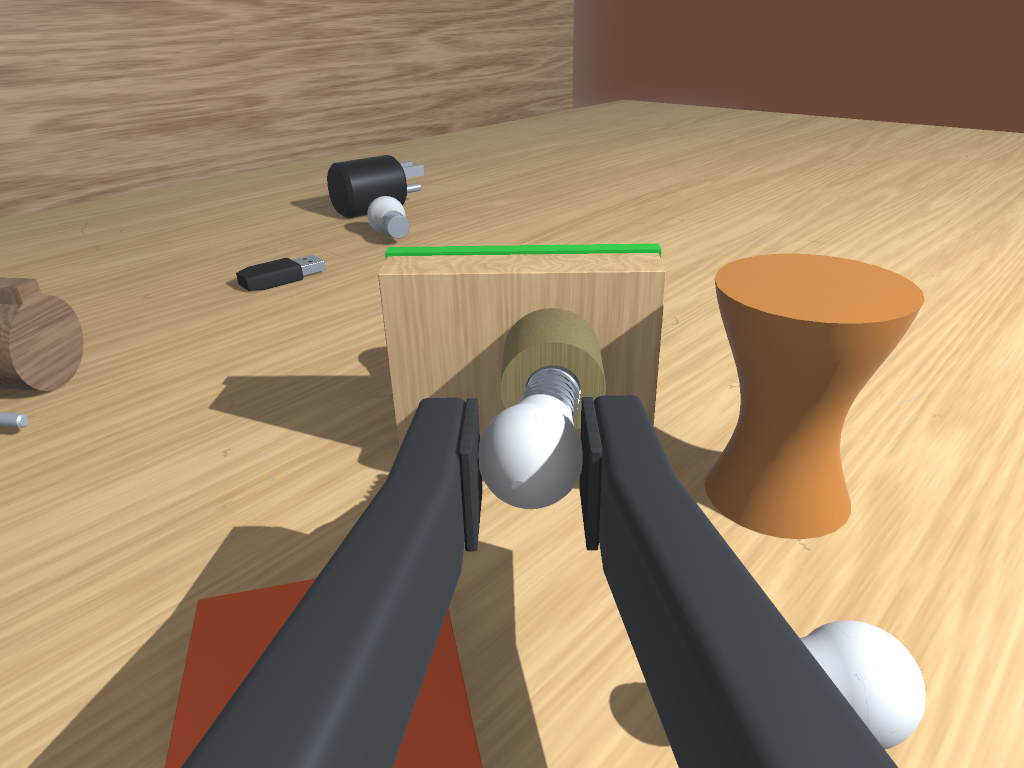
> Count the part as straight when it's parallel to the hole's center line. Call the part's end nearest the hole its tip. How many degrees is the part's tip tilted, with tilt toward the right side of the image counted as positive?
11.2°
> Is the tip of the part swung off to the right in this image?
Yes.
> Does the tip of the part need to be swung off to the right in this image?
No.
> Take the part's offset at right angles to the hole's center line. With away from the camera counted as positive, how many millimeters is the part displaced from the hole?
-2.8 mm
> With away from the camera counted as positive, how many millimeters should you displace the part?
2.8 mm
